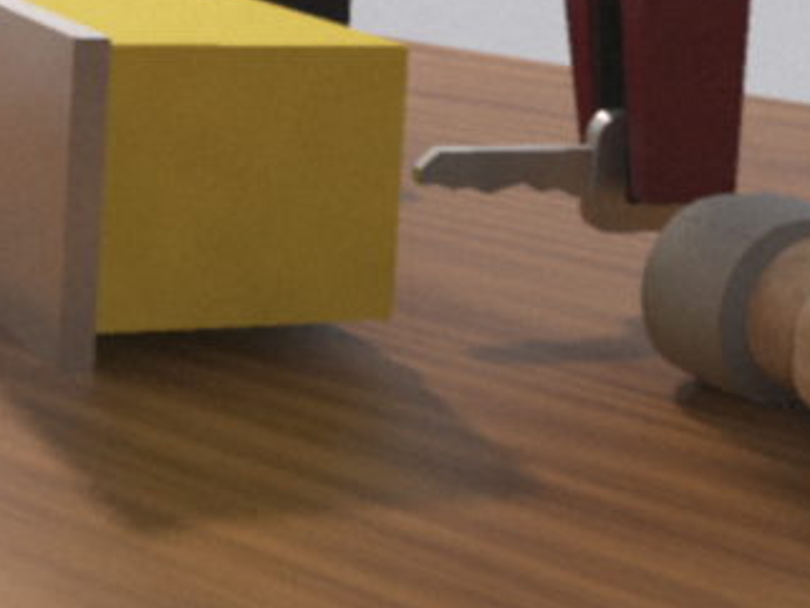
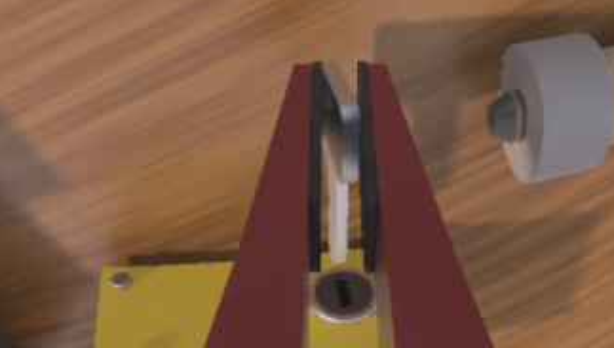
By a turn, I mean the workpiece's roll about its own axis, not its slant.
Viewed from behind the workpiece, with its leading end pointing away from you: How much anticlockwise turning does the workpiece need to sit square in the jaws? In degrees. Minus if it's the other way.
-15
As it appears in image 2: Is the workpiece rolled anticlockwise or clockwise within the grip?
anticlockwise
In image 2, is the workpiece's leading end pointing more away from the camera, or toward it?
away
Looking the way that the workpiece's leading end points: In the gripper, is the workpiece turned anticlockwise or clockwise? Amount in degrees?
anticlockwise, 15°
